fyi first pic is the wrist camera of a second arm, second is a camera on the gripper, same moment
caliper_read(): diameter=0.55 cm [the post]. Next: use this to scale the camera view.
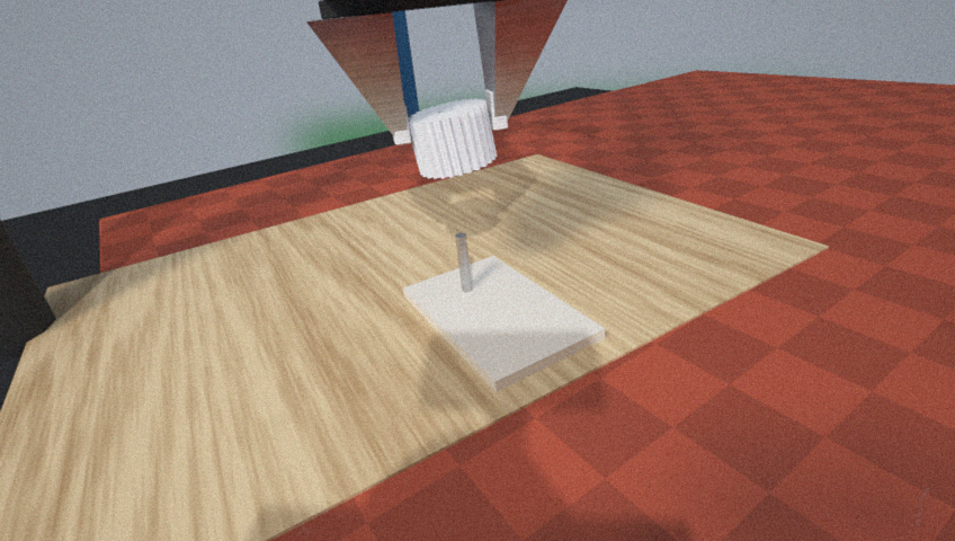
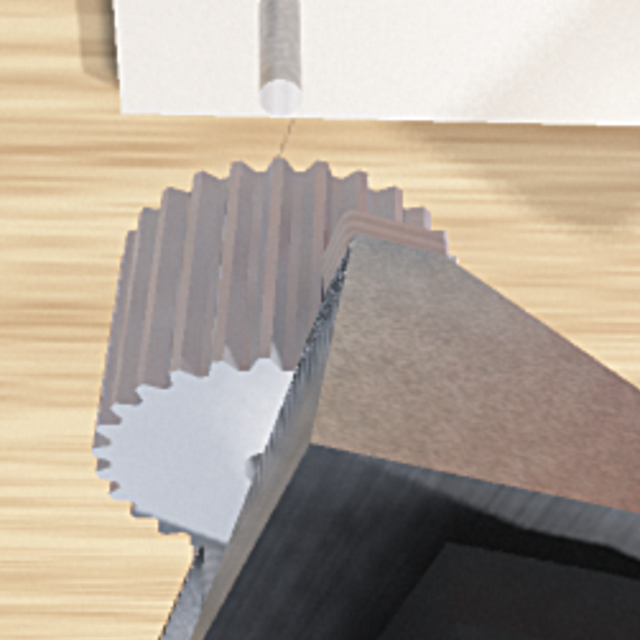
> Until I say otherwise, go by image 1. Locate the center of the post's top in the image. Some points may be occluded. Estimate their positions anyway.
(460, 235)
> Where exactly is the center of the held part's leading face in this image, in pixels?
(458, 163)
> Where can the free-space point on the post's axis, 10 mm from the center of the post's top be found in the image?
(458, 216)
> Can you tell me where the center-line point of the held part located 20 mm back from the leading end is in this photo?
(447, 119)
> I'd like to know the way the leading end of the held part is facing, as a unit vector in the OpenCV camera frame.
[0.21, 0.85, 0.48]
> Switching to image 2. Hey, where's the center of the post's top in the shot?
(280, 98)
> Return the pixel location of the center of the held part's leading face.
(289, 278)
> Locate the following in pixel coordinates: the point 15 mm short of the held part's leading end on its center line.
(282, 395)
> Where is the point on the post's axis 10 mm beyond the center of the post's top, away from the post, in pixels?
(280, 149)
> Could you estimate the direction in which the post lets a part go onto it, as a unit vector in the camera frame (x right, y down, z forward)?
[-0.02, -0.75, 0.66]
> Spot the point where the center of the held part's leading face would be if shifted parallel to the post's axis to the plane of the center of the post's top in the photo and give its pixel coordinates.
(287, 79)
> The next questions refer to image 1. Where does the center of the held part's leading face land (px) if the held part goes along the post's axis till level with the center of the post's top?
(466, 234)
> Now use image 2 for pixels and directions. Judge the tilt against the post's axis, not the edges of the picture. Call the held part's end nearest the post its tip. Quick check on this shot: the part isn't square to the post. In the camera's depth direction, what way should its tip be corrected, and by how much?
Away from the camera, 6.5°
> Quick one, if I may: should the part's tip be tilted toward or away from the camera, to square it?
Away
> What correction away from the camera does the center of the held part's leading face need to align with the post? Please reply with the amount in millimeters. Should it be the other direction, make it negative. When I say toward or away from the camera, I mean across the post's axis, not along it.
3
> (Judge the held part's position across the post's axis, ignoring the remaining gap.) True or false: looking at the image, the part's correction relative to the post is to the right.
False
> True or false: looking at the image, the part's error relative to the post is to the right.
True
